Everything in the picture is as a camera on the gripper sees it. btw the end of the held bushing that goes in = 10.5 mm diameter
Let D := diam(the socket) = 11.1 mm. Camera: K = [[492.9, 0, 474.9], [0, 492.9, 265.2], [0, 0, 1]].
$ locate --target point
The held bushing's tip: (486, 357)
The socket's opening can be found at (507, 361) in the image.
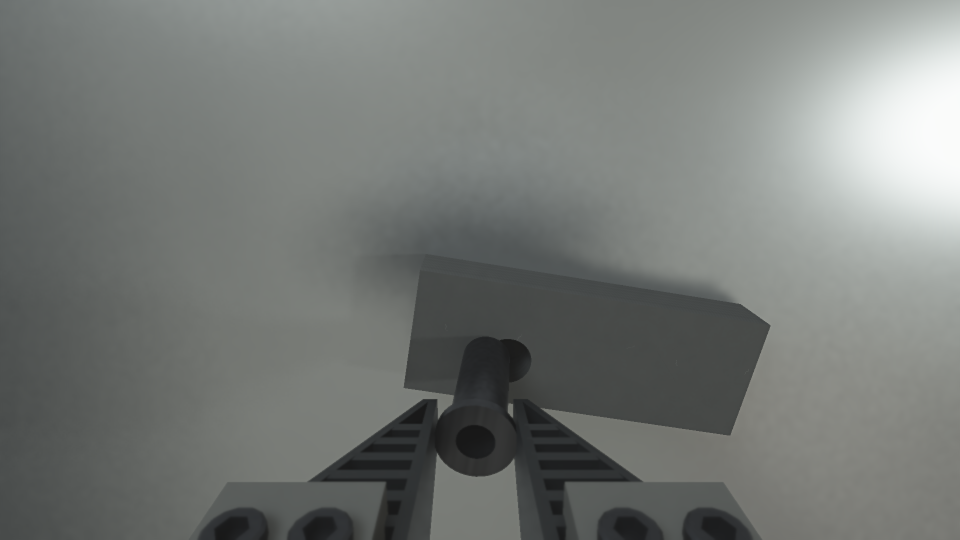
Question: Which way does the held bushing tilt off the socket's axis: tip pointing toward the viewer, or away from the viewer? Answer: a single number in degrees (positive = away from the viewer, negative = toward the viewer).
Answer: -1
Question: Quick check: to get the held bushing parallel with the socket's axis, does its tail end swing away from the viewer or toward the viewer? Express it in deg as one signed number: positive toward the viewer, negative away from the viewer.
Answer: 1
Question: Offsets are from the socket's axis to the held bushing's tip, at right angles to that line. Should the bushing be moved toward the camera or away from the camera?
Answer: away from the camera
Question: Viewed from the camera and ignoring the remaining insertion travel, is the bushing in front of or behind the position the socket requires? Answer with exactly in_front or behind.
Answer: in_front
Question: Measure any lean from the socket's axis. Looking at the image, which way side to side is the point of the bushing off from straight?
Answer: Right
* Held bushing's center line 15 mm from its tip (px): (481, 394)
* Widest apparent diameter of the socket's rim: 49 px
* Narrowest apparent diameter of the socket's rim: 43 px
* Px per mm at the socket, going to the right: 4.4
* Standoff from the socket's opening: 0.6 mm
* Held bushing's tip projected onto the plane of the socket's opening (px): (486, 356)
